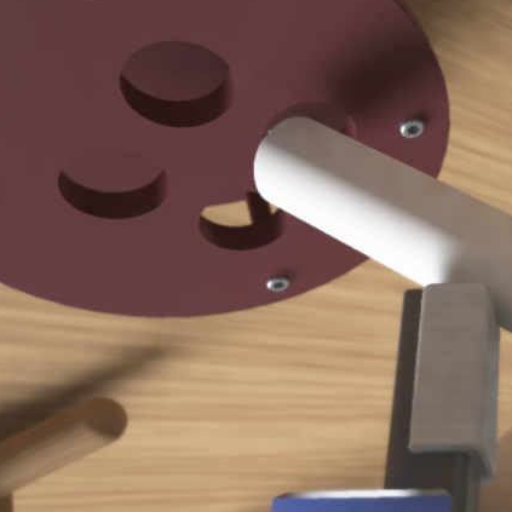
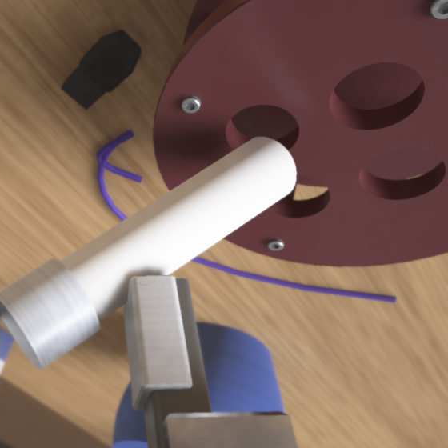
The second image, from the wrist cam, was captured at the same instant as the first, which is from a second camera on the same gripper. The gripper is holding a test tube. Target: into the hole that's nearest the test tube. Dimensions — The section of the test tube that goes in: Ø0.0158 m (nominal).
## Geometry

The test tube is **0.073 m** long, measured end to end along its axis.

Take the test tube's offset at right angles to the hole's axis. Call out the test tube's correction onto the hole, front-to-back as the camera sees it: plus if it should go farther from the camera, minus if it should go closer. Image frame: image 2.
-3.7 mm
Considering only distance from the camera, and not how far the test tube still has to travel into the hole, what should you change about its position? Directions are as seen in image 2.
Move it closer to the camera
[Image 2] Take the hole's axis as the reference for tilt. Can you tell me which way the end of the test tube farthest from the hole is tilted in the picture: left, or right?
Left
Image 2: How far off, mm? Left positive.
-3.8 mm
